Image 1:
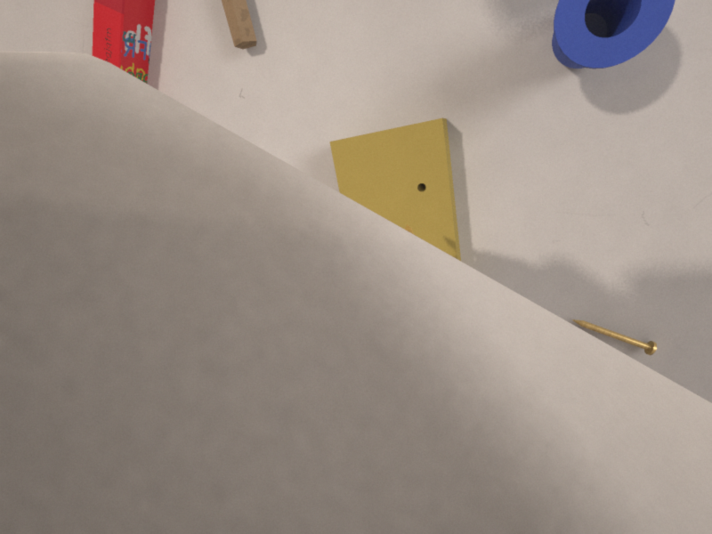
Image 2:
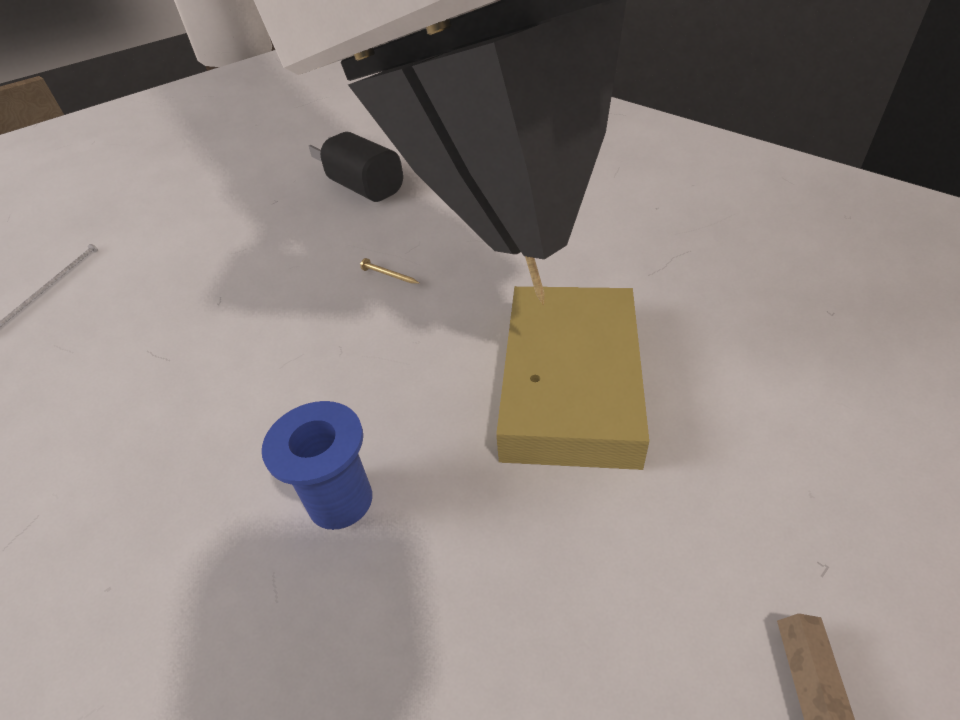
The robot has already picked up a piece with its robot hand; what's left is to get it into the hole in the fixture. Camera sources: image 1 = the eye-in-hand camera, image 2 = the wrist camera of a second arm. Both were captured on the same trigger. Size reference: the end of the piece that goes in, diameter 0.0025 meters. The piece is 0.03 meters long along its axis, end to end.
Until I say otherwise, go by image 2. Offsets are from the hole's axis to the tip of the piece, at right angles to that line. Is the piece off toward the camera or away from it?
away

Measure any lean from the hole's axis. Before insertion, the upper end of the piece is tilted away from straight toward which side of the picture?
Left

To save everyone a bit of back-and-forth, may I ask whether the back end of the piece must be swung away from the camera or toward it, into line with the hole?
Toward

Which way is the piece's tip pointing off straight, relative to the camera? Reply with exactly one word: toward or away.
toward

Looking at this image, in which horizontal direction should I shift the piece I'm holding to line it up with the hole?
To the left.

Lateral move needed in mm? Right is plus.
-2.6 mm
